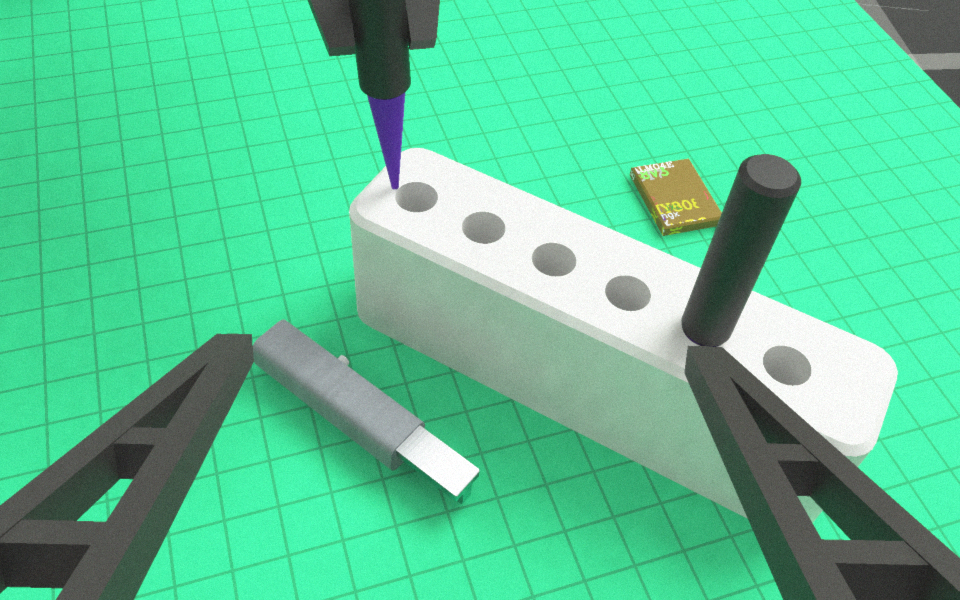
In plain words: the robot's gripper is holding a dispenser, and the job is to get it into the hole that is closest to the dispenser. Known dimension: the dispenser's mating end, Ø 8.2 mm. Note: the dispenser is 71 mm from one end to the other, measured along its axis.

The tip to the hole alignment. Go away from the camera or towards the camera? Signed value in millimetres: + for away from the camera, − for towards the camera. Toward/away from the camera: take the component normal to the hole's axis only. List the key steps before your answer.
Tip at (395, 187), hole at (416, 196)
Gap along the axis ≈ 0.2 mm
Pushed straight in, it lands at (395, 187)
Its miss has a component of 9.3 px away from the camera
Scale that way ≈ 3.18 px/mm
Offset = 9.3 / 3.18 = 2.9 mm
So: -2.9
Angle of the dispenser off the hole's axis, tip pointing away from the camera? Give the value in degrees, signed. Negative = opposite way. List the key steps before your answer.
If it were straight, the dispenser would be seen about 46° from end-on
It's seen about 45° from end-on
Its upper end leans 46 - 45 = 1° towards the camera, so its tip points away from the camera
So: 1
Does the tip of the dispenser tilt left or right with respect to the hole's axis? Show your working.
Tip at (395, 187)
30 mm back along its center line: (384, 78)
If it were straight, that would be at (392, 78)
The difference has a component of 7.9 px left
At about 5.08 px/mm, that's 7.9 / 5.08 = 1.6 mm
Its upper end leans asin(1.6 / 30) = 3° that way, so its tip points right
So: right
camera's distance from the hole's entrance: 20.2 cm
